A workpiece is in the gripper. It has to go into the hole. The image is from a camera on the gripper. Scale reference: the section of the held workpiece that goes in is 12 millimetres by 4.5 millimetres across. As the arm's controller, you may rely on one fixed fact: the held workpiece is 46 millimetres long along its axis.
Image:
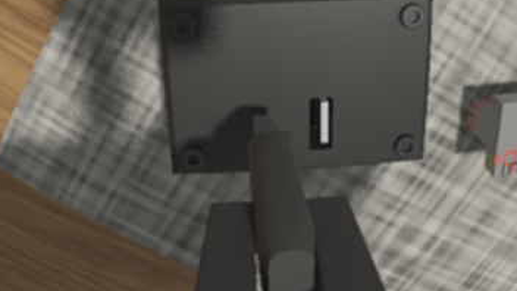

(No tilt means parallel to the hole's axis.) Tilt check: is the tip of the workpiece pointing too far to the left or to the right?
left

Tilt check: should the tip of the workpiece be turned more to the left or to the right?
right

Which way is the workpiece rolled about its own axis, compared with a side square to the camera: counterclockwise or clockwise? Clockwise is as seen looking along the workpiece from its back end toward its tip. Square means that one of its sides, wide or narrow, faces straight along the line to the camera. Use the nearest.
Clockwise

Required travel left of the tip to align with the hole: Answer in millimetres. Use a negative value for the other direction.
-12.5
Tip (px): [265, 141]
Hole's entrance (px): [321, 124]
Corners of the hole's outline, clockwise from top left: [309, 98], [333, 96], [332, 149], [309, 150]
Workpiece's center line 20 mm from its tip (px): [273, 190]
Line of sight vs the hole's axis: 25 degrees
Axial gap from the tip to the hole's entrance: 7.3 mm
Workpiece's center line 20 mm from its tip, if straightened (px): [270, 190]
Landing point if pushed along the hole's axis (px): [263, 126]
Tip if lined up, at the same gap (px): [326, 138]
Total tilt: 2 degrees
